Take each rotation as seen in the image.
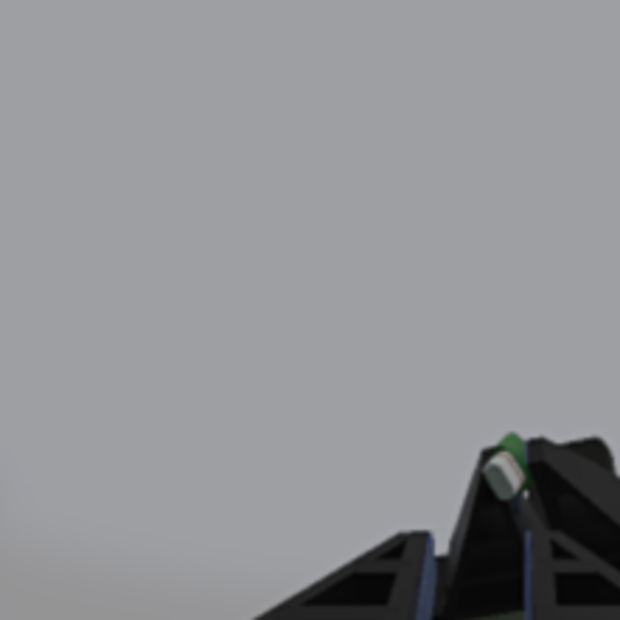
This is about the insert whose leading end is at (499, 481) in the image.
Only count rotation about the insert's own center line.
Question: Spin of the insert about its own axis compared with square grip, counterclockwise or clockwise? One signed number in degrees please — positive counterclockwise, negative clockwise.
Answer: 19
